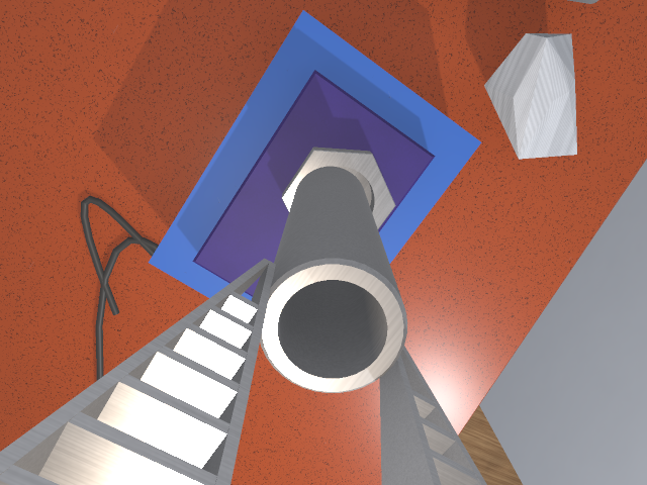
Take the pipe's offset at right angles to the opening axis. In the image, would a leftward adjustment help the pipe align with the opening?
No
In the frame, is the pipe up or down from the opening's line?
It's up from the line in the frame.
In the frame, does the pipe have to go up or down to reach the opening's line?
It has to go down in the frame.
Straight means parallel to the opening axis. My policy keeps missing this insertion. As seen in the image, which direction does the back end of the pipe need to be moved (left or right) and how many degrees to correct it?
Right, 2.4 degrees
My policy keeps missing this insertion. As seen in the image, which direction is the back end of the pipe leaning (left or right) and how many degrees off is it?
Left, 2.4 degrees
